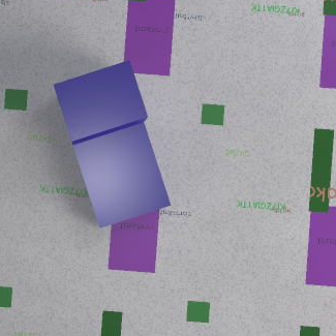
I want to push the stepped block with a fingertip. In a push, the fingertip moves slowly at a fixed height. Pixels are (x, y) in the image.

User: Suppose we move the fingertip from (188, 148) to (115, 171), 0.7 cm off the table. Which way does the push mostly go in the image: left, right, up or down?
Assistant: left

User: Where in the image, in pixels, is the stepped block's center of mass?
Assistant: (107, 130)

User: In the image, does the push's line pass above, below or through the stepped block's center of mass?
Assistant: Below it

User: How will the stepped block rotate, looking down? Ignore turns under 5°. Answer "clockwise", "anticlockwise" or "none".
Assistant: clockwise
